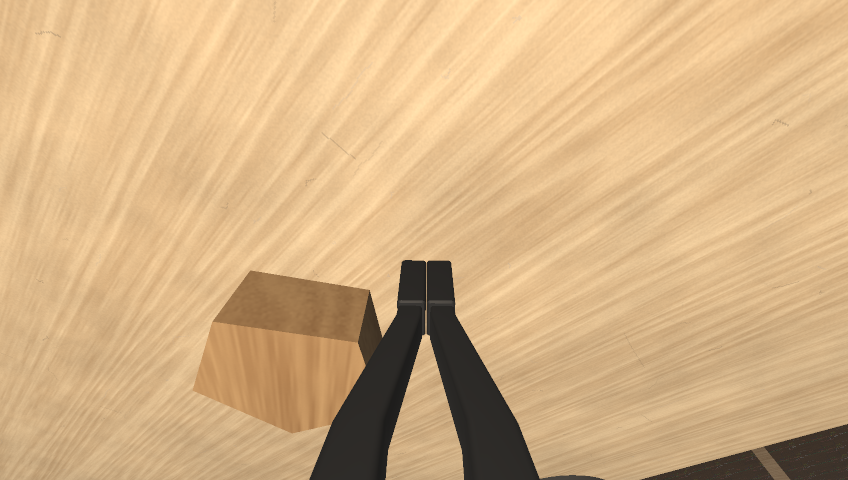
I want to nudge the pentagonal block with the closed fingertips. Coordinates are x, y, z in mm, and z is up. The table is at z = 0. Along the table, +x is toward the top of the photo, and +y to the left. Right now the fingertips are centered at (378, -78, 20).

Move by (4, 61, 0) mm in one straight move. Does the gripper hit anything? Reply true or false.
false

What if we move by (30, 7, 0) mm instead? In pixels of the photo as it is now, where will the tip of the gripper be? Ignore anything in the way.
(402, 193)

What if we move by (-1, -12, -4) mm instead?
(461, 273)

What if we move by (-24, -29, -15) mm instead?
(498, 297)

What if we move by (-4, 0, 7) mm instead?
(426, 300)

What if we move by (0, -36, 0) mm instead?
(535, 277)
